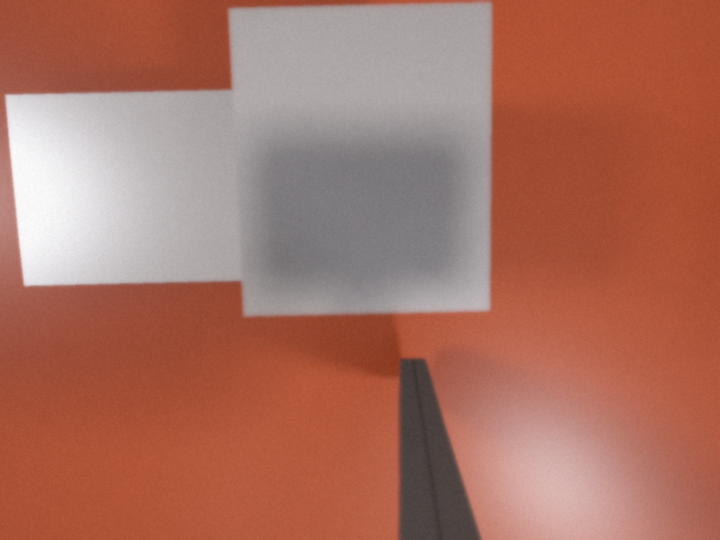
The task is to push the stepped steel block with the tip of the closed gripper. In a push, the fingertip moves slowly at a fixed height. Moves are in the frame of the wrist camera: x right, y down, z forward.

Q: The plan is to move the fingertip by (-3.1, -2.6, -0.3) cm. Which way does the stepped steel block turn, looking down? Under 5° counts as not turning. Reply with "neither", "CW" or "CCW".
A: CW

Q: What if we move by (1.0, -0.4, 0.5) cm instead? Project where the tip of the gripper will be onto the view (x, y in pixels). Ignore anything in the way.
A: (454, 354)
